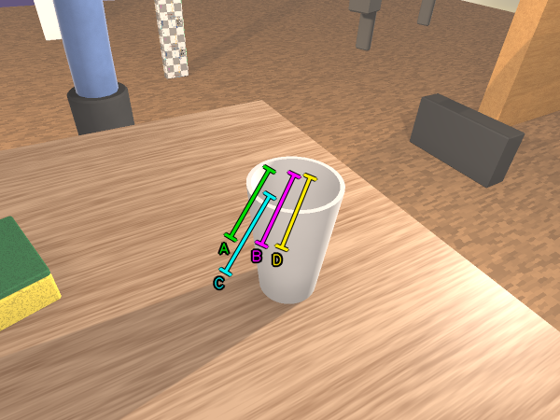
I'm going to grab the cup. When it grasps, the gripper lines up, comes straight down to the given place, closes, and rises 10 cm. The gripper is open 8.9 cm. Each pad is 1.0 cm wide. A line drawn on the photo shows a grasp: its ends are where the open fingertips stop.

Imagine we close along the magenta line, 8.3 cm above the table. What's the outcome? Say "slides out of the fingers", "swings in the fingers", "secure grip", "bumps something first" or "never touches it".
secure grip
